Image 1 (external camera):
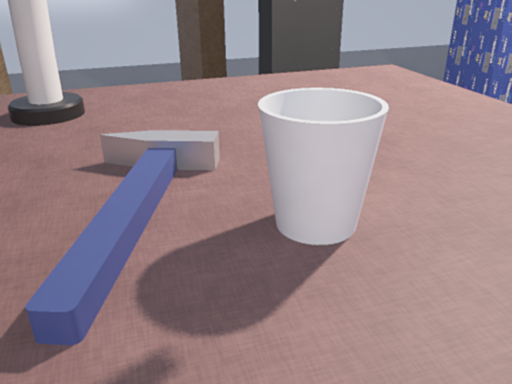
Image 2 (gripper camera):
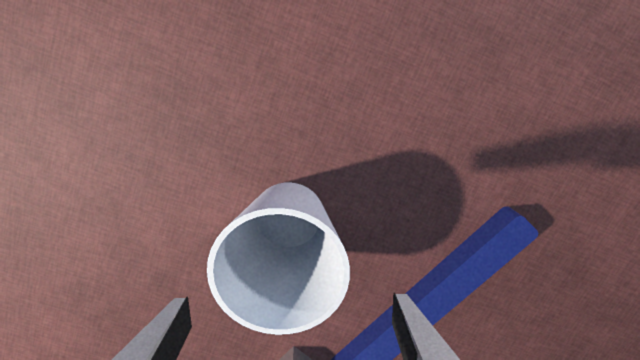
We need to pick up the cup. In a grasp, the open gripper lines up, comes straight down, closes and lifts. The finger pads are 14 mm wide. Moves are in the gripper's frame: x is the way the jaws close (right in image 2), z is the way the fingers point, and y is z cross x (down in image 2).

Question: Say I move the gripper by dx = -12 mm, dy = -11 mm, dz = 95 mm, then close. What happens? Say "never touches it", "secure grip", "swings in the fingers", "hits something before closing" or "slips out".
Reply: slips out
